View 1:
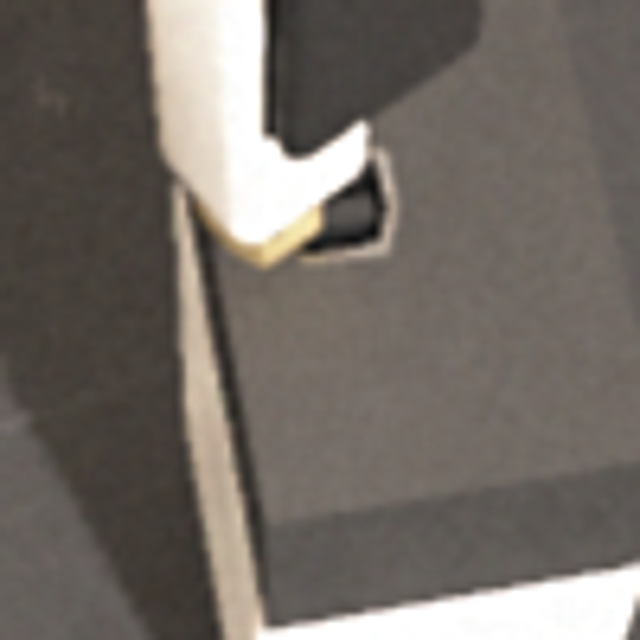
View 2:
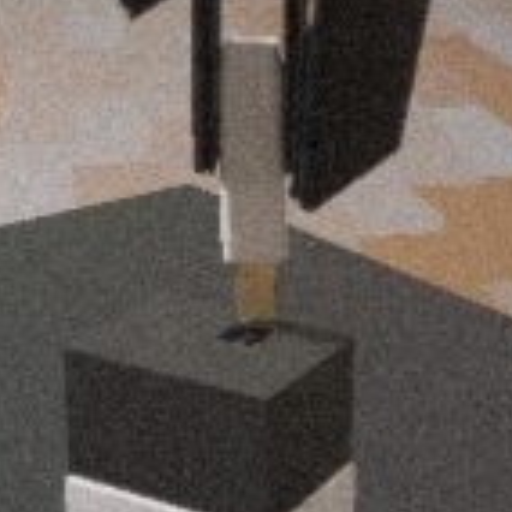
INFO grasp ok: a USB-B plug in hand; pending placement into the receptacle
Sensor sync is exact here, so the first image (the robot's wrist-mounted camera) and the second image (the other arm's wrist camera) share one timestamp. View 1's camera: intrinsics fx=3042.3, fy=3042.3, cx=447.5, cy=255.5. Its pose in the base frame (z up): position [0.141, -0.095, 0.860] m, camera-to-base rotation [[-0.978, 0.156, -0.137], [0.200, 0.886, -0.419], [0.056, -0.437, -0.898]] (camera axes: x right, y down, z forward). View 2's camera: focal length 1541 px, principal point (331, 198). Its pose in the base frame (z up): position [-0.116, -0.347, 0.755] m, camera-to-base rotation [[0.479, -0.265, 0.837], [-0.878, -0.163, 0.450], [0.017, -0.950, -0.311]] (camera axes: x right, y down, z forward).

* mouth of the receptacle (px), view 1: (334, 207)
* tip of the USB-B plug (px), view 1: (263, 216)
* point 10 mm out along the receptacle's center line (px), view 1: (337, 150)
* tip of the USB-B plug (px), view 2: (257, 313)
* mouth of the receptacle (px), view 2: (244, 335)
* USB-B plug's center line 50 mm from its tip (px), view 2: (250, 59)
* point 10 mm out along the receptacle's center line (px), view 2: (244, 286)
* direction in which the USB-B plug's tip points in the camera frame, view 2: [0.01, 0.96, 0.28]
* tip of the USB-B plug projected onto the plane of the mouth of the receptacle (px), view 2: (257, 323)
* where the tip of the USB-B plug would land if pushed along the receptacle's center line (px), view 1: (263, 229)

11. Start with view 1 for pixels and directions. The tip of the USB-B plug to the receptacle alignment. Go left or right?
right

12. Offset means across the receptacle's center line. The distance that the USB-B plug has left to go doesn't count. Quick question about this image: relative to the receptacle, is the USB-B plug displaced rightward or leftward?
It's displaced leftward.

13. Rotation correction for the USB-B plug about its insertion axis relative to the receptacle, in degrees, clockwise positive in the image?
+28

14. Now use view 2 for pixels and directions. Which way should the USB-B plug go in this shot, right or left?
It should go left.

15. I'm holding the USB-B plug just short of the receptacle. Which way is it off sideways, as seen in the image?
Right.
